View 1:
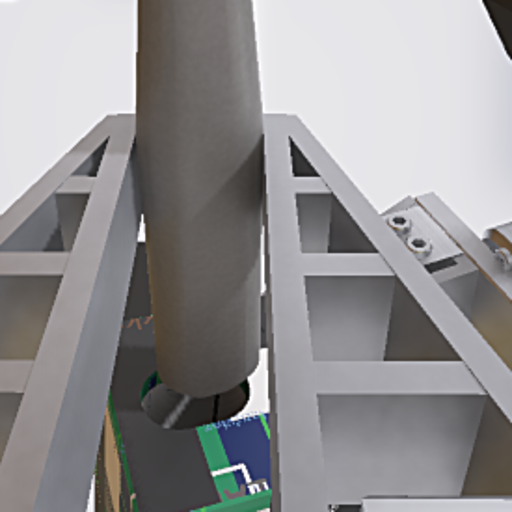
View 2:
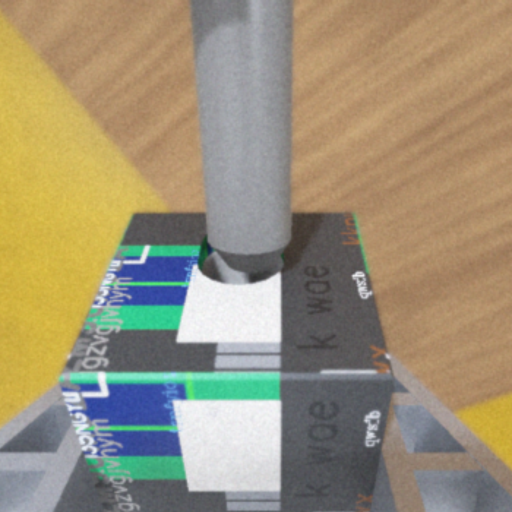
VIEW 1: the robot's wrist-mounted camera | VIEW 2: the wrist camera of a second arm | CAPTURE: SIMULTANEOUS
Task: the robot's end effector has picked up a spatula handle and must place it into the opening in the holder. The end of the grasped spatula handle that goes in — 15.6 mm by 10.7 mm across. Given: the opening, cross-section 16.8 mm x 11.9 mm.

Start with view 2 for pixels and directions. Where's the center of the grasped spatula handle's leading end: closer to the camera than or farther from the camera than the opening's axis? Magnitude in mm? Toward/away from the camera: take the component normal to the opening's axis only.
closer, 3 mm
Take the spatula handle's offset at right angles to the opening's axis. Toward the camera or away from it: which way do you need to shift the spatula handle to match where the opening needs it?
Away
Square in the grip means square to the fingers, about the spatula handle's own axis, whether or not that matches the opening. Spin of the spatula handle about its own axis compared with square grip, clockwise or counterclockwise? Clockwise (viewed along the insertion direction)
counterclockwise
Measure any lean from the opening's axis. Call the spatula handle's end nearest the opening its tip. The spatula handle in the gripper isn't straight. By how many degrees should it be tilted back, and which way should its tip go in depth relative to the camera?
6°, tip away from the camera
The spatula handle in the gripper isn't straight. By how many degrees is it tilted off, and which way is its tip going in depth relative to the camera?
6°, tip toward the camera
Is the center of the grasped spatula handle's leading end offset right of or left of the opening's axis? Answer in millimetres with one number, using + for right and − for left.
1
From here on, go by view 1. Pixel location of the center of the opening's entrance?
(196, 391)
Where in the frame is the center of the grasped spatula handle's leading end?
(209, 377)
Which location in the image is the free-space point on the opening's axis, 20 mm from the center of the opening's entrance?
(205, 291)
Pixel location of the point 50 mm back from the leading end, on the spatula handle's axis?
(198, 91)
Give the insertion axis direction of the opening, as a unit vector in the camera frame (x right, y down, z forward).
[-0.09, 0.88, 0.48]
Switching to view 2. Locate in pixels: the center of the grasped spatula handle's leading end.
(251, 257)
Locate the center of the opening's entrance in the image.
(241, 252)
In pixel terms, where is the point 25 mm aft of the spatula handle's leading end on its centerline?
(244, 47)
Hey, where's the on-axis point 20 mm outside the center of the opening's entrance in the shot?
(234, 100)
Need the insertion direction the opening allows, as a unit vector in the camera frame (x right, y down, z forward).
[0.00, 0.76, 0.64]
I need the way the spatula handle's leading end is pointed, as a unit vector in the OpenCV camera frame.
[0.00, 0.83, 0.56]
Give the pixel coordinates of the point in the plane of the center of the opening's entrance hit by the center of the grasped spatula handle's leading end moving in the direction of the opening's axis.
(251, 261)
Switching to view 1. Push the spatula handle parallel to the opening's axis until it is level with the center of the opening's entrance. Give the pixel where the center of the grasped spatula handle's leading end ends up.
(209, 380)
